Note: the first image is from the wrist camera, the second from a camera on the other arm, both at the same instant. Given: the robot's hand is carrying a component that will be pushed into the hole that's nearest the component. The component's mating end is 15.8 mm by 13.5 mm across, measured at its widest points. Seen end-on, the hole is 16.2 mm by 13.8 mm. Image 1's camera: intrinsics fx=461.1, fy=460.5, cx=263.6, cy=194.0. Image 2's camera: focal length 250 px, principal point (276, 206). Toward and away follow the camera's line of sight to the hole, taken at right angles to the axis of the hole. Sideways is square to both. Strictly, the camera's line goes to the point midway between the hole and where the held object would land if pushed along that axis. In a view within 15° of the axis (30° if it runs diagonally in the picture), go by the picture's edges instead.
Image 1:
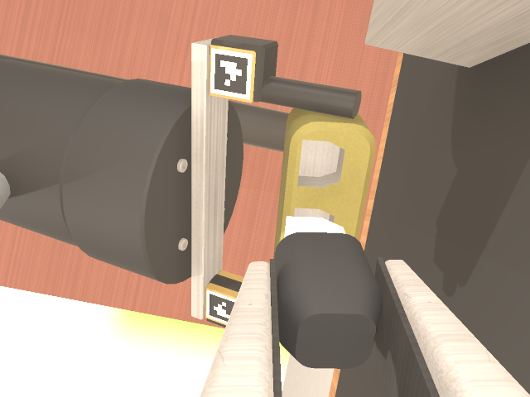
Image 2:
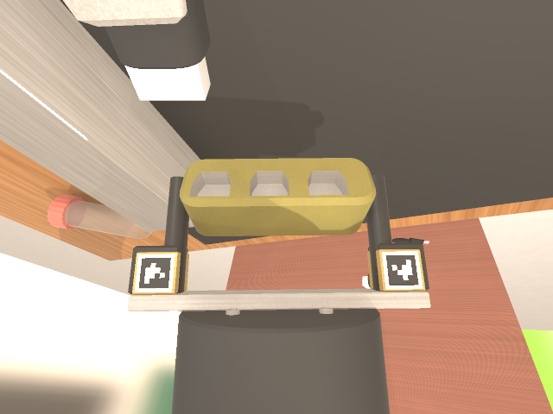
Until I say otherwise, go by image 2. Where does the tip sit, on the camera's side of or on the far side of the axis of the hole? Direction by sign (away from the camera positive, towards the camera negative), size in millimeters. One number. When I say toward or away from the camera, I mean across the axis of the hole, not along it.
-7.5
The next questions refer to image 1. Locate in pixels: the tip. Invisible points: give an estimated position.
(311, 245)
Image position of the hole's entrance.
(321, 164)
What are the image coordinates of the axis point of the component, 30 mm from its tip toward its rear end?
(334, 338)
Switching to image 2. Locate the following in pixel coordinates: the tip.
(179, 87)
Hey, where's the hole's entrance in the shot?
(211, 183)
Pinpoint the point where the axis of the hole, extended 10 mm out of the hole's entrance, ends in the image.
(206, 166)
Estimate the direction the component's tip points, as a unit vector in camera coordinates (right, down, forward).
[0.00, 0.63, 0.78]
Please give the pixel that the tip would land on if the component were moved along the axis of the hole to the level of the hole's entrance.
(214, 196)
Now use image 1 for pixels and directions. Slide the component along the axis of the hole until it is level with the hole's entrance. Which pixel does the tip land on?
(298, 169)
